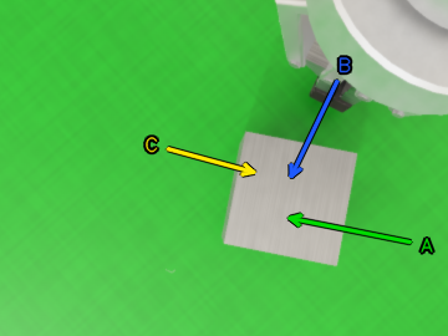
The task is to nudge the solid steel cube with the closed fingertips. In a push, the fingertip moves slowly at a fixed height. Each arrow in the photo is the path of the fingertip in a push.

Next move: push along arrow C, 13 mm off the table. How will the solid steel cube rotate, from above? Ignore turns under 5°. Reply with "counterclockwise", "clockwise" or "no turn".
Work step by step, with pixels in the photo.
The push goes from (168, 149) to (253, 172).
In the photo, it goes mostly right.
The center of mass is at (283, 198).
The push's line passes above the center of mass.
Pushing right, above the center of mass, turns it clockwise.
Answer: clockwise
